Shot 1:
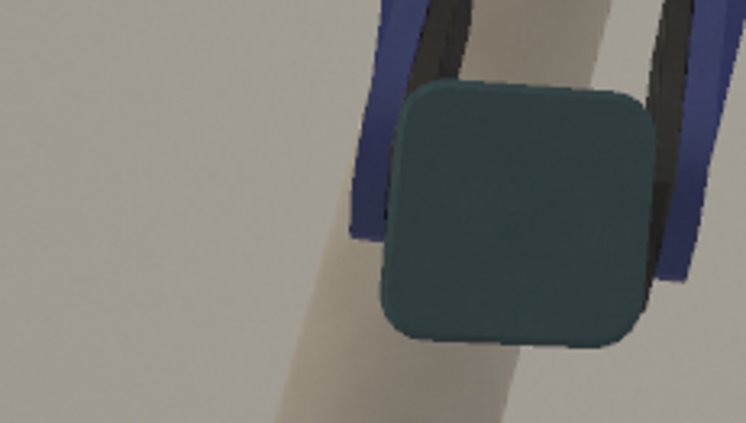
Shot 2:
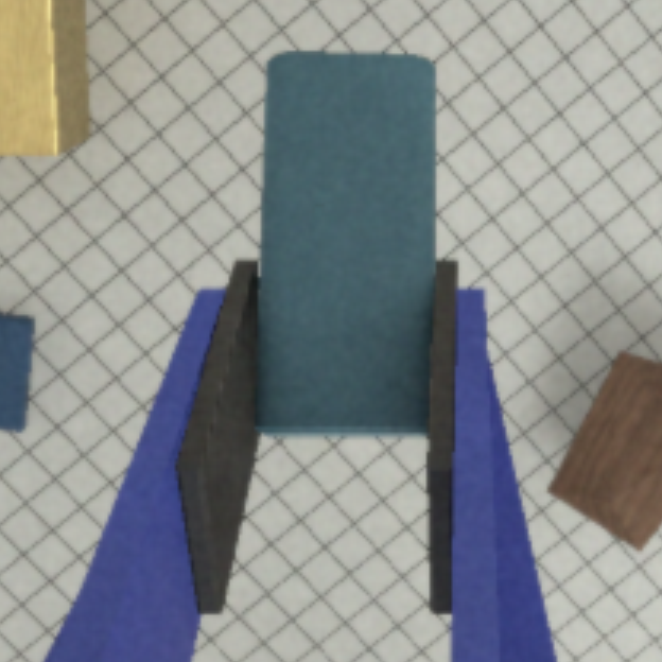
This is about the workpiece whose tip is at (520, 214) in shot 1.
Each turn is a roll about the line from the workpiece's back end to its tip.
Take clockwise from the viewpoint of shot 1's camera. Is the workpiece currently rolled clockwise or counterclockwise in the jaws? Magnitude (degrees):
counterclockwise, 4°
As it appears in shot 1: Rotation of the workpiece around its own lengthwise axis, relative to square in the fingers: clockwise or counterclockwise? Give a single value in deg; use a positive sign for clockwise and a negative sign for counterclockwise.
-4
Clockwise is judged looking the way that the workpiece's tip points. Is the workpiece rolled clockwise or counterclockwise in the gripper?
clockwise
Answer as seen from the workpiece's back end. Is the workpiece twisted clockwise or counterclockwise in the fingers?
clockwise
